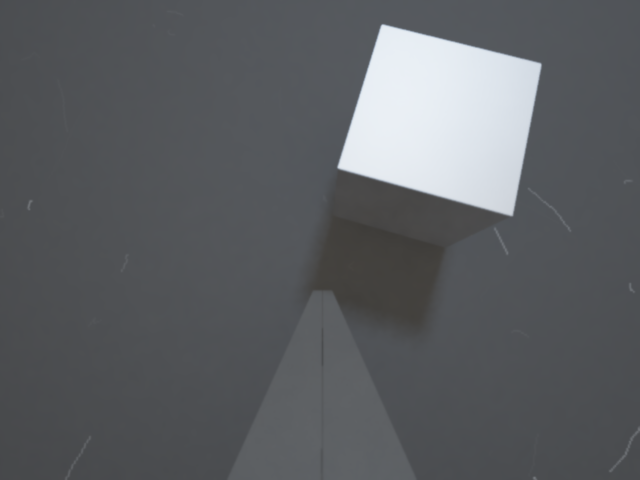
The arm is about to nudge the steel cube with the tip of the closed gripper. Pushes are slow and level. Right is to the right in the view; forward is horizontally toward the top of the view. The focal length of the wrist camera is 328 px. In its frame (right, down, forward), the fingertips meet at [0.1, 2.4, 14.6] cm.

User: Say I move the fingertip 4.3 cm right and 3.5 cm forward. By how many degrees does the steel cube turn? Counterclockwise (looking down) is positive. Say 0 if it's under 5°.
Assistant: 13
